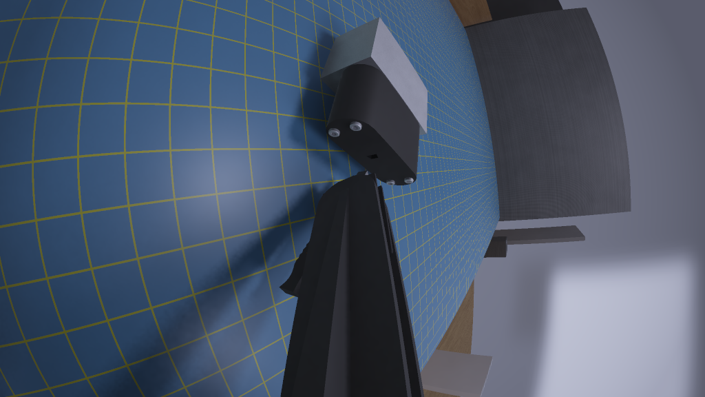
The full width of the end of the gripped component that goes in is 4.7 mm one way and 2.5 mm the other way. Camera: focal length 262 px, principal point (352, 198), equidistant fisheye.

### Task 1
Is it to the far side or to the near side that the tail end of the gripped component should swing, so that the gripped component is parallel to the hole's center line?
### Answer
far side
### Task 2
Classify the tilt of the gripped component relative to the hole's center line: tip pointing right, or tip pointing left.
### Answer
right
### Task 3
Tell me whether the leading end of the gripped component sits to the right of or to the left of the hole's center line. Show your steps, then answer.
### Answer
Tip at (364, 173), hole at (372, 156)
Gap along the axis ≈ 7.5 mm
Pushed straight in, it lands at (366, 157)
Its miss has a component of 5.9 px left
Scale that way ≈ 2.36 px/mm
Offset = 5.9 / 2.36 = 2.5 mm
So: left
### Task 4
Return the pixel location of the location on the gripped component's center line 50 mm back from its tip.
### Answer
(300, 274)
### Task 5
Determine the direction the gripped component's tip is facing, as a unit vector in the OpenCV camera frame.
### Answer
[0.42, -0.68, 0.60]
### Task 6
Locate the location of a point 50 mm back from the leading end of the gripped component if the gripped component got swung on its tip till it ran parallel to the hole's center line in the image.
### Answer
(342, 296)
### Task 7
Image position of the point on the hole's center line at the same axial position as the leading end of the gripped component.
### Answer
(370, 172)
